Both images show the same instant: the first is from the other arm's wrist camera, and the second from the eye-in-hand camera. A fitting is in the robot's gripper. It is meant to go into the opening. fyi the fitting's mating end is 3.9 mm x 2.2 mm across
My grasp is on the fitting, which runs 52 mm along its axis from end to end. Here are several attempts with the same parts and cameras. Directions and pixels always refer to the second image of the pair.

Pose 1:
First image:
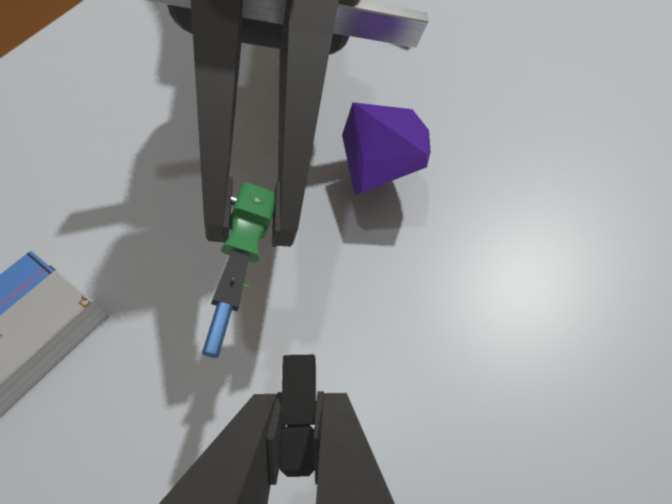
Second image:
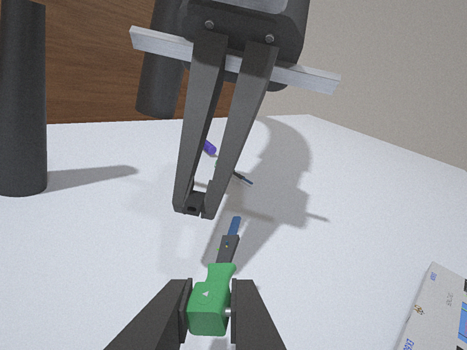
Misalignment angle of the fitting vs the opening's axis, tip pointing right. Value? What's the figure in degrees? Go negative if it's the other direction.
5
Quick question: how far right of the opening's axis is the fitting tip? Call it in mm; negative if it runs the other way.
19.8
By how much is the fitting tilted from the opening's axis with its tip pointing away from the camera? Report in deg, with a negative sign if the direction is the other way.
-18
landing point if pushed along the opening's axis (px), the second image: (237, 217)
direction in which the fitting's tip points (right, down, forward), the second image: [0.18, -0.44, 0.88]

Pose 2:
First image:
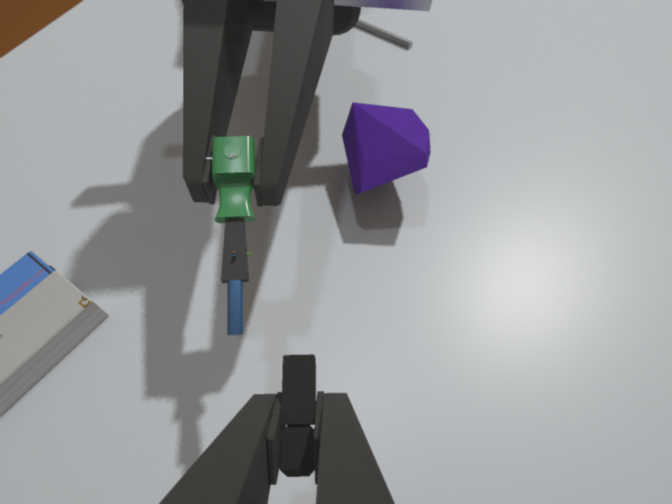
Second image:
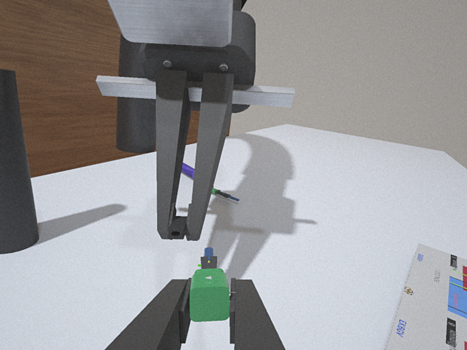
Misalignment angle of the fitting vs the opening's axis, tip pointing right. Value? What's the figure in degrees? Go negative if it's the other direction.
-2
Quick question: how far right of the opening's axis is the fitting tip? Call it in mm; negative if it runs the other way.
16.5
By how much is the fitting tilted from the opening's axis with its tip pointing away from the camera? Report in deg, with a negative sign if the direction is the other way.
5
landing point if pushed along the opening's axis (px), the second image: (209, 244)
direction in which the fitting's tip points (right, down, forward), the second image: [-0.09, -0.04, 1.00]

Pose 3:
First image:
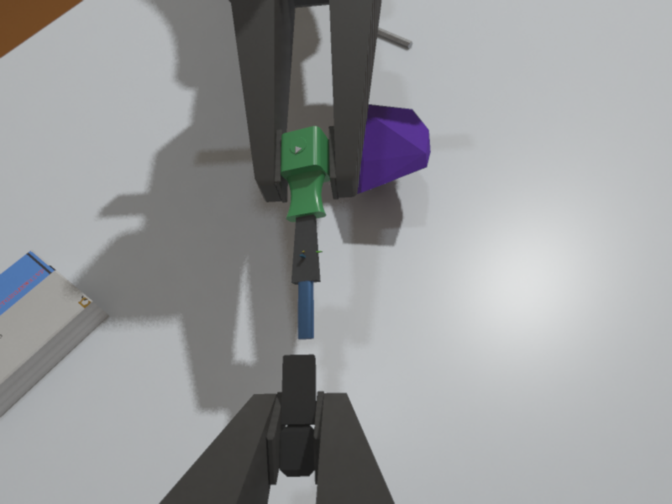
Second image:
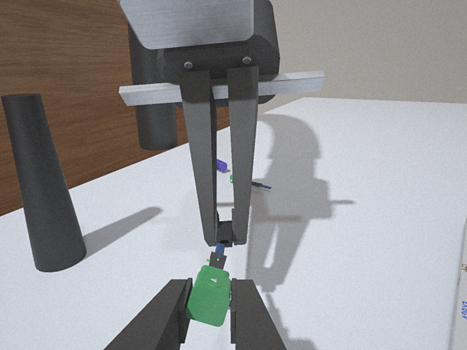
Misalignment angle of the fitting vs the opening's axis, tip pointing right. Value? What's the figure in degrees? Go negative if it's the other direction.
1
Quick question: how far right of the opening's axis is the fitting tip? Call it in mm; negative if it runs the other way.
-1.4
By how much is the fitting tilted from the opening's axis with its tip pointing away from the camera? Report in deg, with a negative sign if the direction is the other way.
5
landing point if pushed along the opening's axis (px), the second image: (221, 242)
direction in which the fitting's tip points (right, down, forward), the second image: [0.03, -0.09, 1.00]
